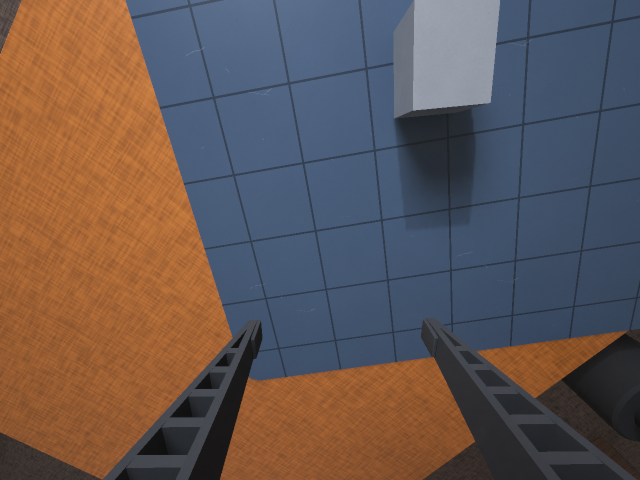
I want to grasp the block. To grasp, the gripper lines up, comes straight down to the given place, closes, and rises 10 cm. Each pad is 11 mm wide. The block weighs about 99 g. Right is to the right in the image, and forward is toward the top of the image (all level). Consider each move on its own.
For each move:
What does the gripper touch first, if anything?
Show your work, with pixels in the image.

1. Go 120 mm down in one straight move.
Path of the gripper's tip: (341, 328) to (331, 246)
Height above the table: 111 mm to -9 mm
After 111 mm, a finger hits the table at (378, 244).
Answer: The table

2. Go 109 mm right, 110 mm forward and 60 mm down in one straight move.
Path of the gripper's tip: (341, 328) to (531, 98)
Height above the table: 111 mm to 51 mm
Nothing is in the way.
Answer: Nothing
